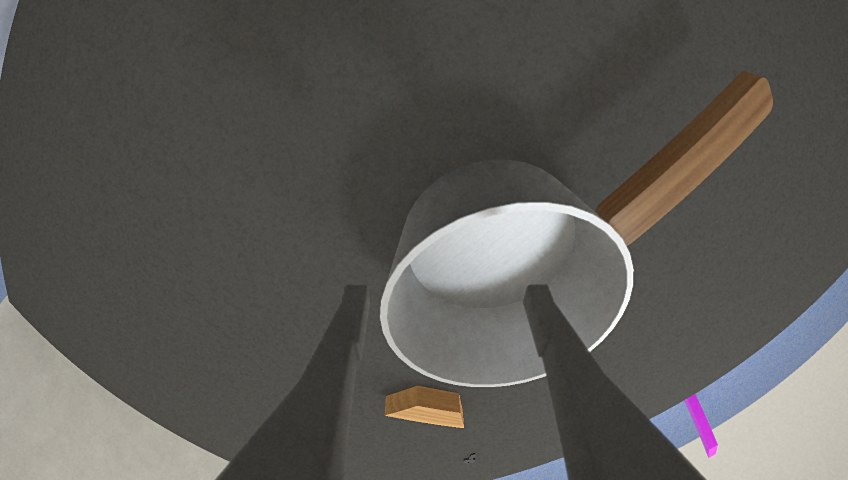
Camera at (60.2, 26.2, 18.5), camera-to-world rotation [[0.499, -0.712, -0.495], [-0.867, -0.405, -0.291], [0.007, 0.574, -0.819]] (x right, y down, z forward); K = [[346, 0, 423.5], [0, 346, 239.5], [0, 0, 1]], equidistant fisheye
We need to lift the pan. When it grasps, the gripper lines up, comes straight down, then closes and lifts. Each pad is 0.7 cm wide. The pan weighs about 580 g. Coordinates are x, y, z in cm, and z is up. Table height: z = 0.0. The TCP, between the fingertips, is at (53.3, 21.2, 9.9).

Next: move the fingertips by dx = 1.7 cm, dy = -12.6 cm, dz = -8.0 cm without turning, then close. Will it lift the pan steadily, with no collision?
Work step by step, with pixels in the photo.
Open fingertips: (572, 257) and (638, 256)
Their height above the table: 1.8 cm
Way in: clear.
The fingers overlap it by 4.9 cm from their tips.
Width at the pads: 0.7 cm
Once gripped, the pads press on it head-on.
Weight: about 580 g
Center of mass: (509, 262), 5.9 cm horizontally from the middle of where it's gripped
The pads can hold that.
Answer: Yes
